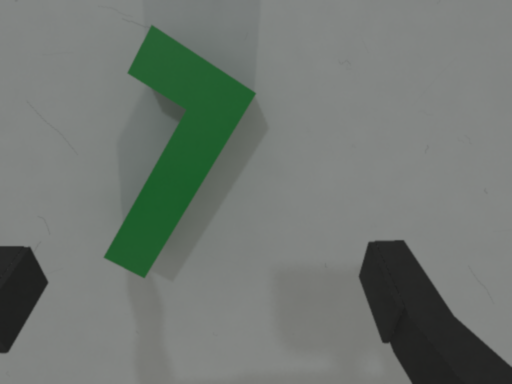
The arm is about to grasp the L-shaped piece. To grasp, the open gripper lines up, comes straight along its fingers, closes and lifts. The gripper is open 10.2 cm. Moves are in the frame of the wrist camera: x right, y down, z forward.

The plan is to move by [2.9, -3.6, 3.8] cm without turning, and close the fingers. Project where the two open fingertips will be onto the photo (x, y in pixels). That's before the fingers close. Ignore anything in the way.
[165, 159] and [401, 158]

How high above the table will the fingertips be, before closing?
1.7 cm

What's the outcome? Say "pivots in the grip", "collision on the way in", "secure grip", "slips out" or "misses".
collision on the way in

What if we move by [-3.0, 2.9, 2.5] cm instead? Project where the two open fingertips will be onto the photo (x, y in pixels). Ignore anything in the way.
[4, 327] and [268, 320]

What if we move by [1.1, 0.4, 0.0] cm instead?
[76, 277] and [397, 272]

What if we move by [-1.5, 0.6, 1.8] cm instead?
[32, 270] and [308, 266]

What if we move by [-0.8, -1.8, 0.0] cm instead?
[16, 205] and [339, 202]
